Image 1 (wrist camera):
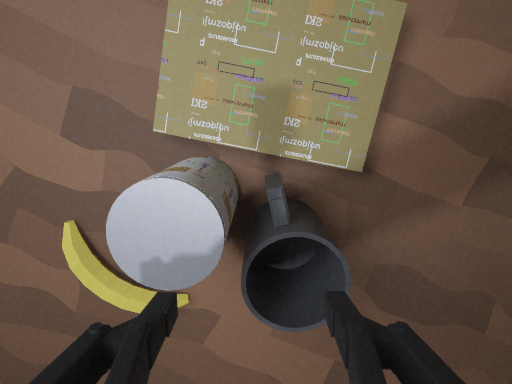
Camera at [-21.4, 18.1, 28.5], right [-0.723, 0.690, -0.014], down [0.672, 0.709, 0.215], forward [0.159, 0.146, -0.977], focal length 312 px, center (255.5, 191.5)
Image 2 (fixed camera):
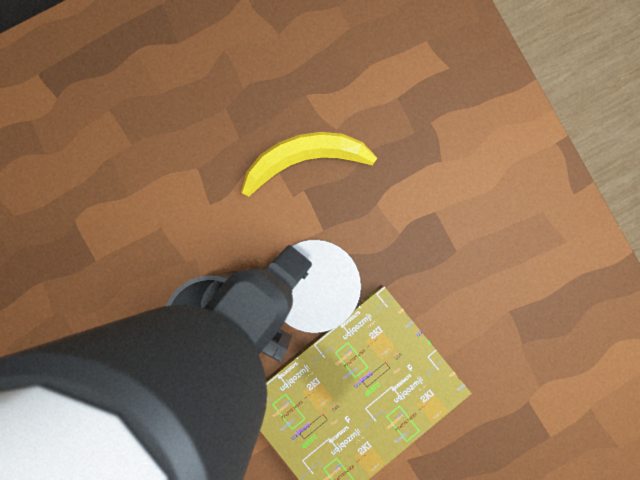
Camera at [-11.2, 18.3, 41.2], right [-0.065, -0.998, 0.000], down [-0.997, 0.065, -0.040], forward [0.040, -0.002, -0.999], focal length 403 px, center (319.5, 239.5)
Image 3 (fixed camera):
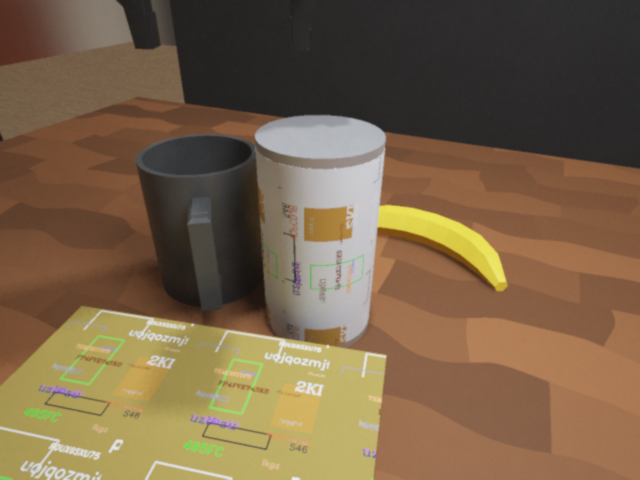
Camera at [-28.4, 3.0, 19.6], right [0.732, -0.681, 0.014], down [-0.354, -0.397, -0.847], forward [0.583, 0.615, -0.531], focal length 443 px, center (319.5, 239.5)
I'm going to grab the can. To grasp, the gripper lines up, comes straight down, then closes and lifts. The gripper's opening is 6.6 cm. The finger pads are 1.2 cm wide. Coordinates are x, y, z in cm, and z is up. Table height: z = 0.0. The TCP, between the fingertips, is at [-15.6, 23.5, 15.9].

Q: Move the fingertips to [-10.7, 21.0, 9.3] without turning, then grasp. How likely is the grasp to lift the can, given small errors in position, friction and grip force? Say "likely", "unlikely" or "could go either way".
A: unlikely

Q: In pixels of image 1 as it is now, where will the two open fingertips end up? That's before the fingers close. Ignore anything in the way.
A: [125, 267] and [223, 267]
